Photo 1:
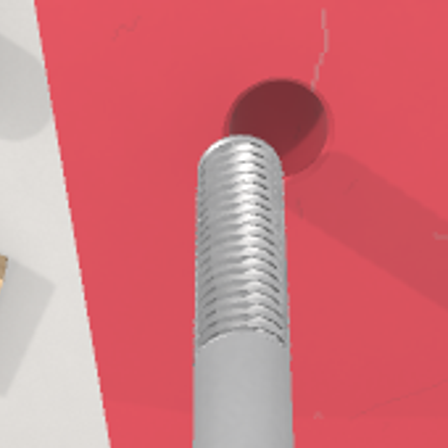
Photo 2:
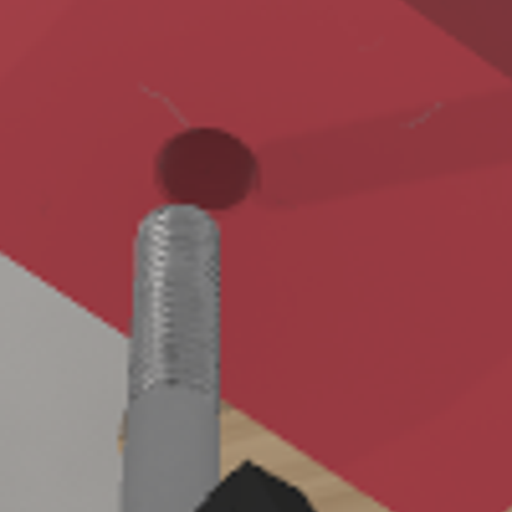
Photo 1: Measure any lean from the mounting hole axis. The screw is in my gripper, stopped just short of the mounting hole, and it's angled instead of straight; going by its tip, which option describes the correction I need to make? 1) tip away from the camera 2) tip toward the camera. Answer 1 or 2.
1
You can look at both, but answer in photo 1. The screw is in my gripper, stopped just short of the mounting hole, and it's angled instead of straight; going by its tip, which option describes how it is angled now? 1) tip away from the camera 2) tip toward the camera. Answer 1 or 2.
2
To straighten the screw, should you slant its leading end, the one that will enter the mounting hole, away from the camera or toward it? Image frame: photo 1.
away
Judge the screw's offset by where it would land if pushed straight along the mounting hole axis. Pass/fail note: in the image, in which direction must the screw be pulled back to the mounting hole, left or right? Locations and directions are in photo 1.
Right
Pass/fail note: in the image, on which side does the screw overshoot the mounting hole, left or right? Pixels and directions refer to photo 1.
Left
